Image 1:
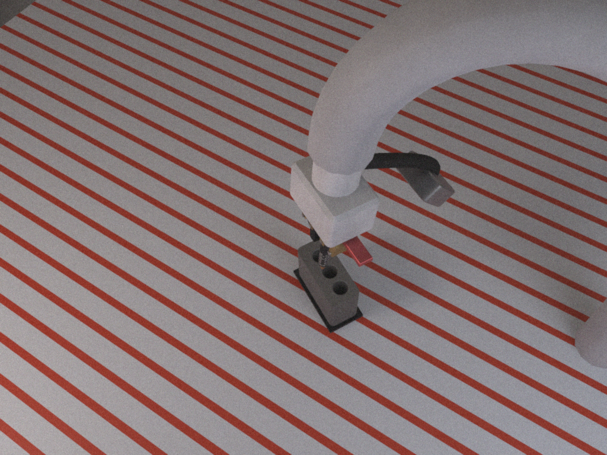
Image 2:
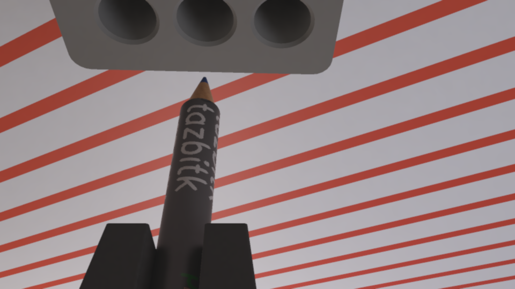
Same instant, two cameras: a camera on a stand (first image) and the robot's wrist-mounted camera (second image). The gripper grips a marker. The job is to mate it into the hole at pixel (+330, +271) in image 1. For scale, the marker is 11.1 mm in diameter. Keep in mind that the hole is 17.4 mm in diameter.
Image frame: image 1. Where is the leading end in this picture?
(322, 269)
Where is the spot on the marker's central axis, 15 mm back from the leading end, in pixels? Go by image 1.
(323, 263)
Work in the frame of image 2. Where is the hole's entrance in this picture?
(204, 20)
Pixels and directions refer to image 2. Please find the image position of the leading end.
(204, 78)
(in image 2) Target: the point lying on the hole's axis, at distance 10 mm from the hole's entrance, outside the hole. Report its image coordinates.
(202, 41)
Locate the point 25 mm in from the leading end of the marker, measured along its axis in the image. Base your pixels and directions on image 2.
(197, 136)
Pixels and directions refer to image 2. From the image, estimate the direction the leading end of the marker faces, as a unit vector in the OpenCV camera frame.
[0.00, -0.71, 0.70]
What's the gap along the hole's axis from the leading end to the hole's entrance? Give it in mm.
14 mm
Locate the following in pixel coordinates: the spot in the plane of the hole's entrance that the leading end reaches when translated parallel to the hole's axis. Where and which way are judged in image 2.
(208, 48)
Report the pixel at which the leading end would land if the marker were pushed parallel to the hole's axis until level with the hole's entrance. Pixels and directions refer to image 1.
(322, 275)
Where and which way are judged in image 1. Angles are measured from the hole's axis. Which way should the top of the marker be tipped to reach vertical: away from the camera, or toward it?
toward
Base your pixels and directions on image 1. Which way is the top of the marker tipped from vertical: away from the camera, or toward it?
away
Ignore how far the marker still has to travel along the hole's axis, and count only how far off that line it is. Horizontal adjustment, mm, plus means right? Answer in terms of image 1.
9 mm
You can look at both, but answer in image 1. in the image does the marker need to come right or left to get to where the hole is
right
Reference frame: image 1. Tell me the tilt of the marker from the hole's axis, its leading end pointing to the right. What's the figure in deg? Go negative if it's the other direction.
-4.2
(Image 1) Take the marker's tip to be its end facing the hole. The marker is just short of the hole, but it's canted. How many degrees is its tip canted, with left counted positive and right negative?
+4.2°
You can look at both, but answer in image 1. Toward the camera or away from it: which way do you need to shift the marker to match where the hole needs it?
Away
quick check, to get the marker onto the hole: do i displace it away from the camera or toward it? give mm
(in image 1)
away from the camera, 6 mm
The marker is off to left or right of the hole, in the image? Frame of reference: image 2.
Right
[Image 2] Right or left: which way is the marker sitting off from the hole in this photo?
right
